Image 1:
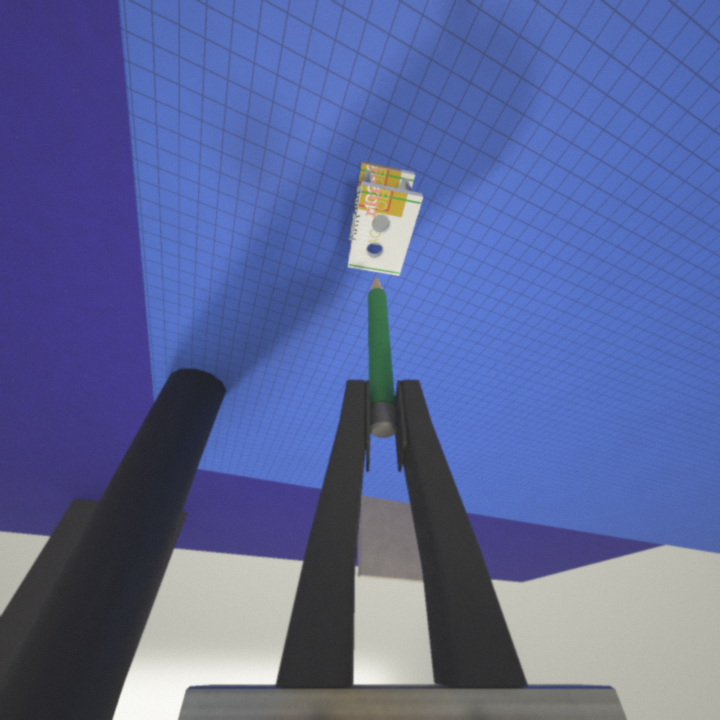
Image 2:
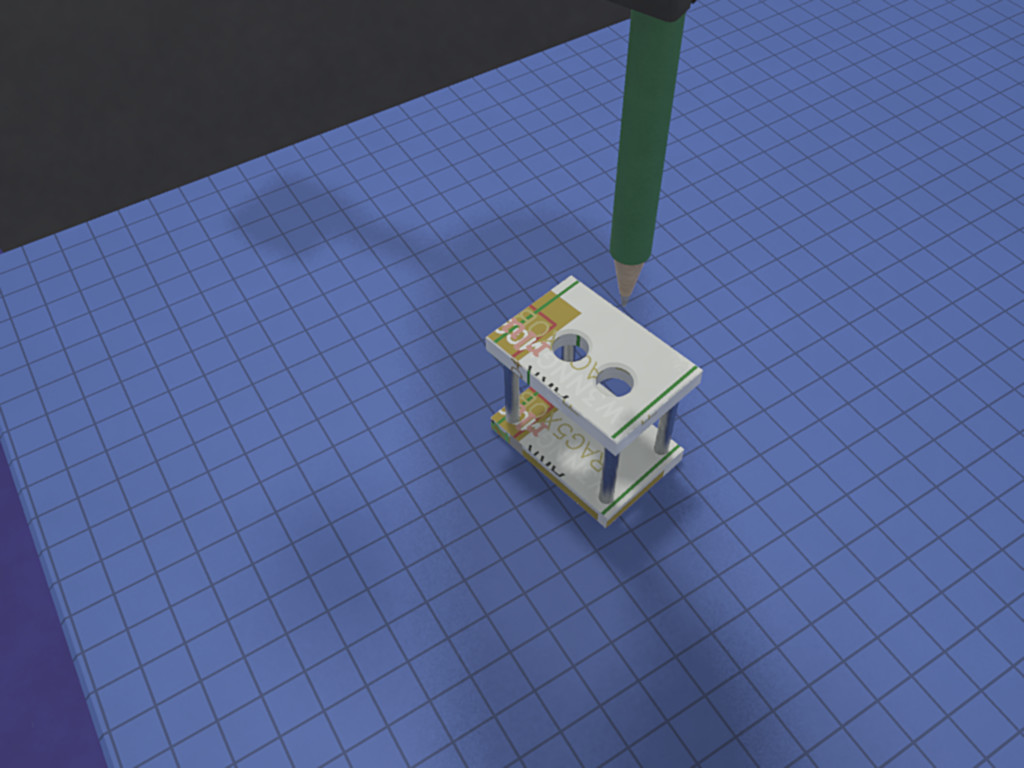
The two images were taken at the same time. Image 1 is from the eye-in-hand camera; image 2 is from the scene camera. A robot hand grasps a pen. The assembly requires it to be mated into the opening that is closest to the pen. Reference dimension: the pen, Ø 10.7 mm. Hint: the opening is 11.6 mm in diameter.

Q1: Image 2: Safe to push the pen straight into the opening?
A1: Yes. It's lined up and straight, so push it straight in.
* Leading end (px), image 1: (376, 276)
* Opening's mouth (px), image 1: (374, 250)
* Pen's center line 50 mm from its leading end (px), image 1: (378, 329)
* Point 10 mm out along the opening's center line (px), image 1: (375, 258)
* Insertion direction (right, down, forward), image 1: [0.00, -0.71, 0.71]
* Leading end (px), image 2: (624, 305)
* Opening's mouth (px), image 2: (615, 379)
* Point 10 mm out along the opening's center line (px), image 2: (617, 358)
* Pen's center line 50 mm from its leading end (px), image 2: (641, 157)
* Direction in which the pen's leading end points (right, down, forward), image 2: [0.02, 0.60, 0.80]
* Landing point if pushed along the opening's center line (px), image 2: (615, 379)
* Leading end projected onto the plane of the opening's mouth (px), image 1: (374, 250)
